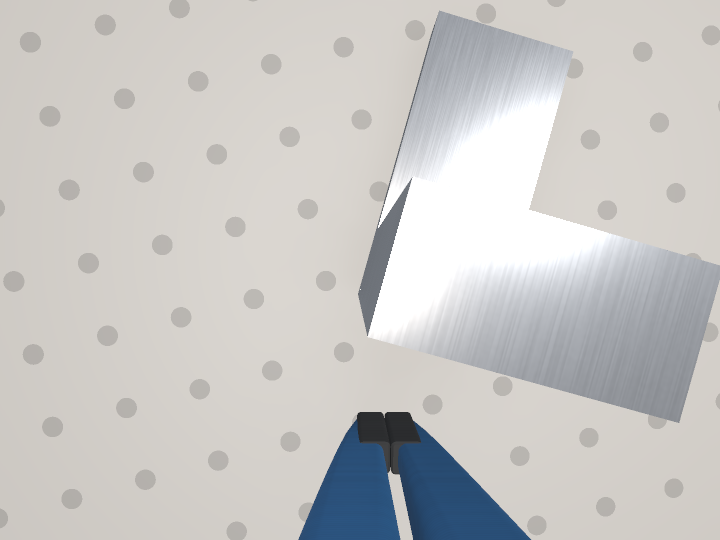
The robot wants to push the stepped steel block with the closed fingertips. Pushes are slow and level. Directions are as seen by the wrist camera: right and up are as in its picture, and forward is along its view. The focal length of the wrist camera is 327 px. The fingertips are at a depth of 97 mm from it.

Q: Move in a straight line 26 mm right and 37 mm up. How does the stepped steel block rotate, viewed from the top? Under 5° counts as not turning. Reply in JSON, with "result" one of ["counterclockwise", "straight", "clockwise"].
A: {"result": "counterclockwise"}

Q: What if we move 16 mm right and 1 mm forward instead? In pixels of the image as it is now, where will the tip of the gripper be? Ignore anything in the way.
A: (437, 423)

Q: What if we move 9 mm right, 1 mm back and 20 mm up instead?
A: (414, 359)
